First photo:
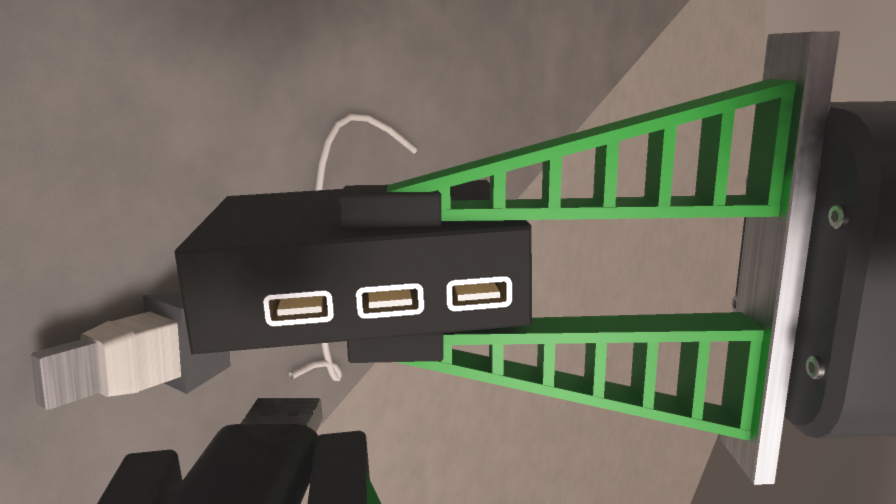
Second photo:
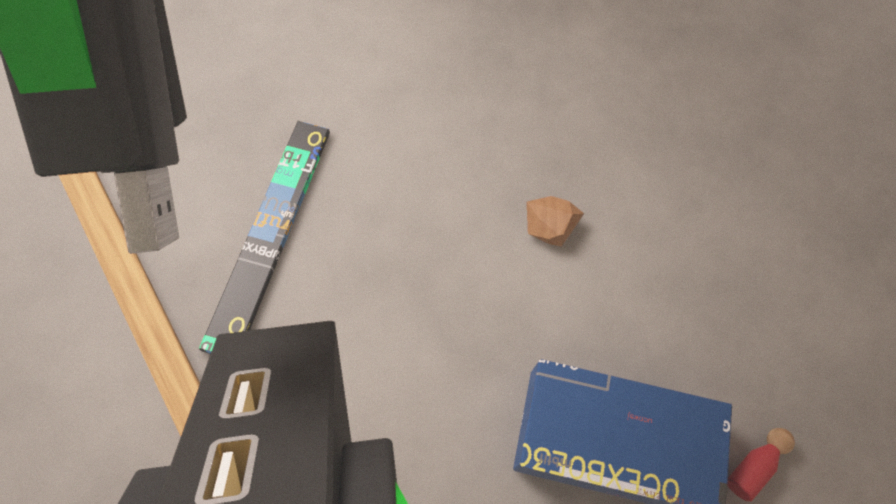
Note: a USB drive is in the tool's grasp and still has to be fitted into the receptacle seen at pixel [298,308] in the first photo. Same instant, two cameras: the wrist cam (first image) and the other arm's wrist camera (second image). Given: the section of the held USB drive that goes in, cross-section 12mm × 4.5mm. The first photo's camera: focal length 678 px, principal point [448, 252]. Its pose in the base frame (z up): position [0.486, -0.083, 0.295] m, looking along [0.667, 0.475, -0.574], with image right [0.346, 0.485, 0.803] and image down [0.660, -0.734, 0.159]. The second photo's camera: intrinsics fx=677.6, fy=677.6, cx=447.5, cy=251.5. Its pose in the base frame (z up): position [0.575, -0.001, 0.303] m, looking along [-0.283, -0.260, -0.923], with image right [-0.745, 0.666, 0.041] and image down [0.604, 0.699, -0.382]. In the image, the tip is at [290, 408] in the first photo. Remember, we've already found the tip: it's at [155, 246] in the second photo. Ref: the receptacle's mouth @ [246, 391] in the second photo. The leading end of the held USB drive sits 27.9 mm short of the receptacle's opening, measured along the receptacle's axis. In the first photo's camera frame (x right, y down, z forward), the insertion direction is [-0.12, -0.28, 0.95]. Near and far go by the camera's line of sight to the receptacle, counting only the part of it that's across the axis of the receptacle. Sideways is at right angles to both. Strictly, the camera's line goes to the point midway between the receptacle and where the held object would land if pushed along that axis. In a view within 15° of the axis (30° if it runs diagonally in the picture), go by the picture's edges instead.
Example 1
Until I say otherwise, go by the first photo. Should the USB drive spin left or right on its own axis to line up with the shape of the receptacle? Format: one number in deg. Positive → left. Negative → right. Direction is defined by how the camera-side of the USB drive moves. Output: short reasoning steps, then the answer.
Across its tip, its midline runs from [258, 408] to [322, 408]
Matched to the receptacle, that would run from [258, 408] to [322, 408]
So it's rolled about 0°
=> 0
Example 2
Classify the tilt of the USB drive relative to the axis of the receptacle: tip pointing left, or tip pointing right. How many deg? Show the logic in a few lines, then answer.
Tip at [290, 408]
20 mm back along its center line: [253, 472]
If it were straight, that would be at [277, 471]
The difference has a component of 23.2 px left
At about 6.51 px/mm, that's 23.2 / 6.51 = 3.6 mm
Its back end leans asin(3.6 / 20) = 10° that way, so its tip points right
=> right, 10°
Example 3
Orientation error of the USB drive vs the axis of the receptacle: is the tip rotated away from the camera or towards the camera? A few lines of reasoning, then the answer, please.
Tip at [290, 408]
20 mm back along its center line: [253, 472]
If it were straight, that would be at [277, 471]
The difference has a component of 6.4 px away from the camera
At about 5.62 px/mm, that's 6.4 / 5.62 = 1.1 mm
Its back end leans asin(1.1 / 20) = 3° that way, so its tip points towards the camera
=> towards
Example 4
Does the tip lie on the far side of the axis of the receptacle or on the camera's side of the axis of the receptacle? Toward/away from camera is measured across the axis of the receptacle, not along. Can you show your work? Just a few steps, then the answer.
The first photo: tip at [290, 408], receptacle at [298, 308]
The second photo: tip at [155, 246], receptacle at [246, 391]
Let g be the gap along the axis, d the offset away from the first photo's camera, and s the offset to the right in the first photo
s ≈ 2.8 mm
In the first photo it looks 18.2 mm out along the axis: 0.36 g + 0.93 d - 0.02 s = 18.2
In the second photo it looks 25.1 mm out along the axis: 0.86 g + 0.25 d - 0.44 s = 25.1
Solving: g = 28.1 mm, d = 8.8 mm
=> far side
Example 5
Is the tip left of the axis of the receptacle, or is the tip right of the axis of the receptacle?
right
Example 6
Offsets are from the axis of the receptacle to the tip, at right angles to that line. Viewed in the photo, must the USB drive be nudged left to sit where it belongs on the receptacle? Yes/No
Yes
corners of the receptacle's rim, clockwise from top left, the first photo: [268, 299], [326, 295], [328, 316], [270, 321]
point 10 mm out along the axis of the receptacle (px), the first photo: [294, 325]
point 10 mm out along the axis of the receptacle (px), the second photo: [236, 340]
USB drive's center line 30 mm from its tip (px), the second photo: [120, 45]
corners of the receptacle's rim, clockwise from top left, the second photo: [236, 374], [265, 370], [257, 410], [225, 415]
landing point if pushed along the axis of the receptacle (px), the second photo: [191, 399]
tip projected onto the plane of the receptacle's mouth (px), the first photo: [303, 346]
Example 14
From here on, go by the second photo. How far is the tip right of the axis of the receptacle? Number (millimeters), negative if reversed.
-8.8
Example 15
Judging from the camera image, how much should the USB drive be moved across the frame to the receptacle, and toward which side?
8.8 mm toward the right
